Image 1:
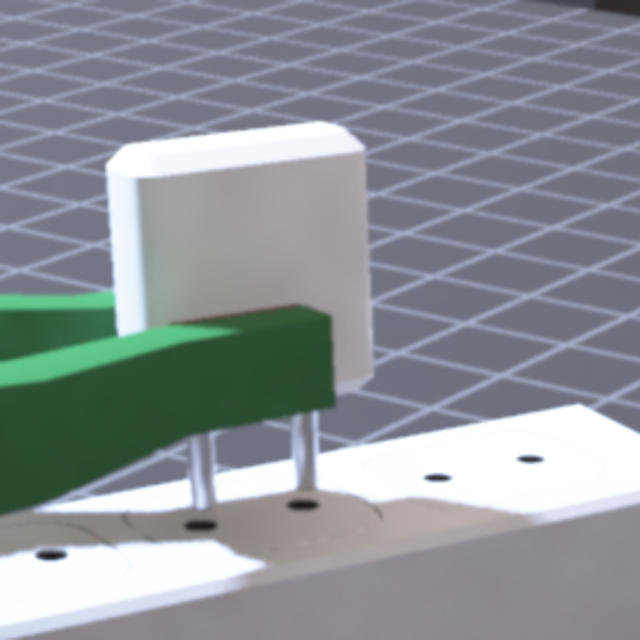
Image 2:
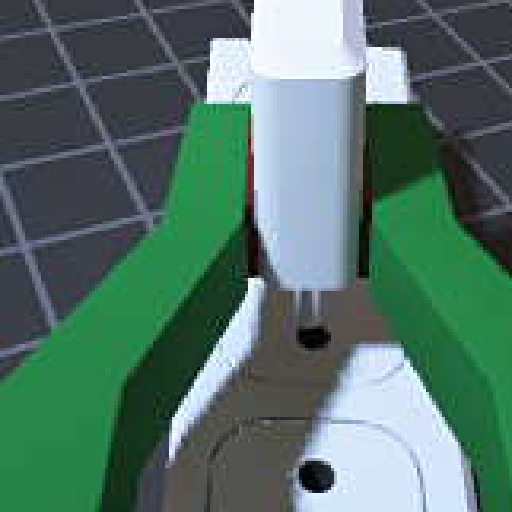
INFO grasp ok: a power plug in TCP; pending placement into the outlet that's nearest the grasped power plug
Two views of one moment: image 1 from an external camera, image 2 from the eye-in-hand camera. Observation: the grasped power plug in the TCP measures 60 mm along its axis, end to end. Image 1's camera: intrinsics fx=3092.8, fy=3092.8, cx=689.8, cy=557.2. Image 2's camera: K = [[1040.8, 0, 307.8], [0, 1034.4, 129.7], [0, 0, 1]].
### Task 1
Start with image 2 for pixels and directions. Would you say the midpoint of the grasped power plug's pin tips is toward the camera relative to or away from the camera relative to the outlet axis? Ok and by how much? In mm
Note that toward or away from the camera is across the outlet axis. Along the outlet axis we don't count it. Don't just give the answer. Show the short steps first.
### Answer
Image 2: tip at [308, 278], outlet at [312, 294]
Image 1: tip at [256, 497], outlet at [252, 515]
Let g be the gap along the axis, d the offset away from image 2's camera, and s the offset to the right in image 2
s ≈ -1.0 mm
In image 2 it looks 2.6 mm out along the axis: 0.68 g + 0.73 d = 2.6
In image 1 it looks 0.7 mm across the axis (right is positive): 0.93 d + 0.37 s = 0.7
Solving: g = 2.6 mm, d = 1.2 mm
Answer: 1.2 mm away

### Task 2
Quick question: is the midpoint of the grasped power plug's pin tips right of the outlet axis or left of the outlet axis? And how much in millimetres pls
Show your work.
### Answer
Tip at [308, 278], outlet at [312, 294]
Gap along the axis ≈ 2.6 mm
Pushed straight in, it lands at [307, 288]
Its miss has a component of 5.6 px left
Scale that way ≈ 5.77 px/mm
Offset = 5.6 / 5.77 = 1.0 mm
Answer: 1.0 mm left

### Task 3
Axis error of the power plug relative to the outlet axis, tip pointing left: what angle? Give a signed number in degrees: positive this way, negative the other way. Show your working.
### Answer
Tip at [308, 278]
50 mm back along its center line: [308, 35]
If it were straight, that would be at [336, 36]
The difference has a component of 28.5 px left
At about 7.01 px/mm, that's 28.5 / 7.01 = 4.1 mm
Its tail end leans asin(4.1 / 50) = 5° that way, so its tip points right
Answer: -5

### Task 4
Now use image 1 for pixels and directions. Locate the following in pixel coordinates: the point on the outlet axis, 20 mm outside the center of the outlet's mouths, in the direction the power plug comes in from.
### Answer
[250, 400]

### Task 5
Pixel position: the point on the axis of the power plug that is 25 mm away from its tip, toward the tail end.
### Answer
[248, 350]

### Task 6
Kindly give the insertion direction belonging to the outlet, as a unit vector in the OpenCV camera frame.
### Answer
[-0.04, 0.93, 0.37]

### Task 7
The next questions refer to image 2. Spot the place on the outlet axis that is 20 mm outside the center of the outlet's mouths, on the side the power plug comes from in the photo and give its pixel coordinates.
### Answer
[322, 209]

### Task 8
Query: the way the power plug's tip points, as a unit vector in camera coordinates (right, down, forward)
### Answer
[0.00, 0.79, 0.62]

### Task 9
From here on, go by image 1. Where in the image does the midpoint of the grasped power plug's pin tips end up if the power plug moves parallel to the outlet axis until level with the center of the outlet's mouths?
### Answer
[256, 512]

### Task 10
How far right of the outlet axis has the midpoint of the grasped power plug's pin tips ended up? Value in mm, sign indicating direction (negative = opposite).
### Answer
0.7
